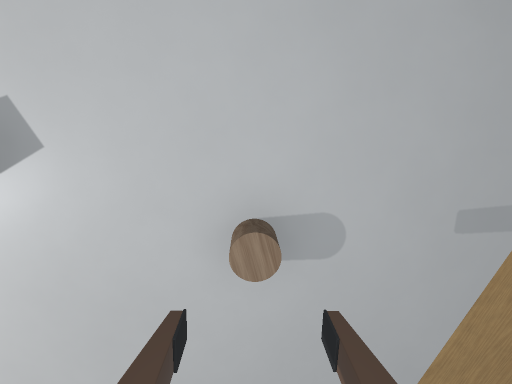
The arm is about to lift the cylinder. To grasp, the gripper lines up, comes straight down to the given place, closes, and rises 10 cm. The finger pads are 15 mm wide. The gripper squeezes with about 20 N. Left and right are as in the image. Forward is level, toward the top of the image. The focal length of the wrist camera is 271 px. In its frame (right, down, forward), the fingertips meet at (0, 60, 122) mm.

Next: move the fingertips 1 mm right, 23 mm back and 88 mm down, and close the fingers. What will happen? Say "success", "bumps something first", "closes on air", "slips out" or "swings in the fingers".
slips out
